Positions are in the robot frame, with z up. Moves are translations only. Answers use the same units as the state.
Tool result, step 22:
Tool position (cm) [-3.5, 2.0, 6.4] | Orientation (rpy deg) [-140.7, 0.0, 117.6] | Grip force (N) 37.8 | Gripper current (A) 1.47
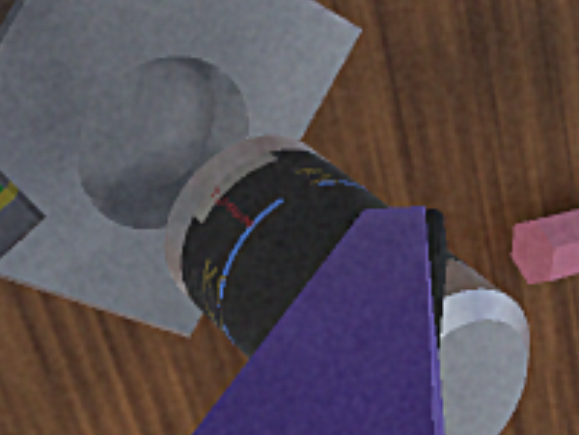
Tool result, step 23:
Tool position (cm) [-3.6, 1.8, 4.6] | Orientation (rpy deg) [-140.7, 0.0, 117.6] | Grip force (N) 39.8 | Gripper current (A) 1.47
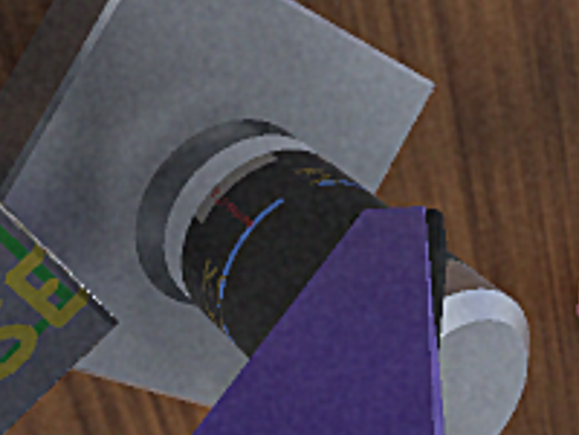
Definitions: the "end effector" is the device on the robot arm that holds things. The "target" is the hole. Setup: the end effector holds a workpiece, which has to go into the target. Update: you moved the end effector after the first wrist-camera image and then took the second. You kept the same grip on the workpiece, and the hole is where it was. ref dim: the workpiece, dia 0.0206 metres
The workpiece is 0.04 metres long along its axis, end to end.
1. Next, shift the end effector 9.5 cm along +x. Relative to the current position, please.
[9.5, 0.0, 0.0]
